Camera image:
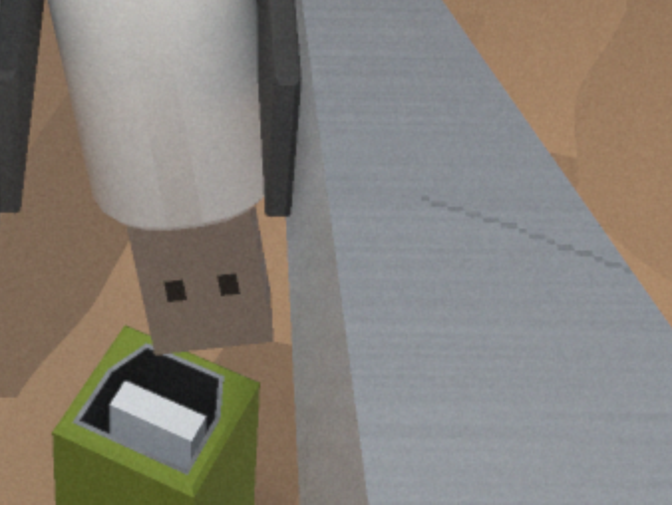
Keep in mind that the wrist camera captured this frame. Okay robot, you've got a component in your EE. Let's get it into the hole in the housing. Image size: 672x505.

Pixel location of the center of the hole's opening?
(157,403)
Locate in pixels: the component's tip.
(214,310)
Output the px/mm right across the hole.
14.4
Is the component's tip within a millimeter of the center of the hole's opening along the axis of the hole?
no
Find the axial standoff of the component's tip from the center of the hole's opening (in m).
0.0069 m
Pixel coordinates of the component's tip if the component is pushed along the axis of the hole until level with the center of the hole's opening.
(212,376)
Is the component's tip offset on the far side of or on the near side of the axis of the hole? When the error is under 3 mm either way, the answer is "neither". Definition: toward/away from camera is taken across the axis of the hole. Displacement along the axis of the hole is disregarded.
neither
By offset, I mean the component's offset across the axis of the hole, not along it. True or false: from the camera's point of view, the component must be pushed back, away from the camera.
False
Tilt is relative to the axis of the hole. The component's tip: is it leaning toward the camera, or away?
toward
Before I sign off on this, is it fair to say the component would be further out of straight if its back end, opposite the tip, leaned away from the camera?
Yes
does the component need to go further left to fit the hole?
yes
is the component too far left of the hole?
no
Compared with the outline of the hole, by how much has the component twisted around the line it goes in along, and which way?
Anticlockwise, 27°.
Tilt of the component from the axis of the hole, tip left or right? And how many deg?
right, 10°
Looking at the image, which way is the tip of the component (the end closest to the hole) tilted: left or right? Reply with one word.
right
